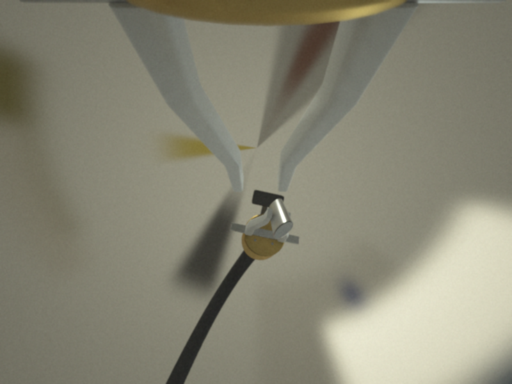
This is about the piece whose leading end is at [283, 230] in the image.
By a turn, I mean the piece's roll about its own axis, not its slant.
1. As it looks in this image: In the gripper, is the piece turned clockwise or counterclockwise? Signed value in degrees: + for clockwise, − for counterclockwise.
31

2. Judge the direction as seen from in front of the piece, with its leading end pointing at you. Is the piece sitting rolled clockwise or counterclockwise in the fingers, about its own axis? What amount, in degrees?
31° clockwise

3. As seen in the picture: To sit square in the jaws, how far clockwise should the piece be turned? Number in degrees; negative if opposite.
-31
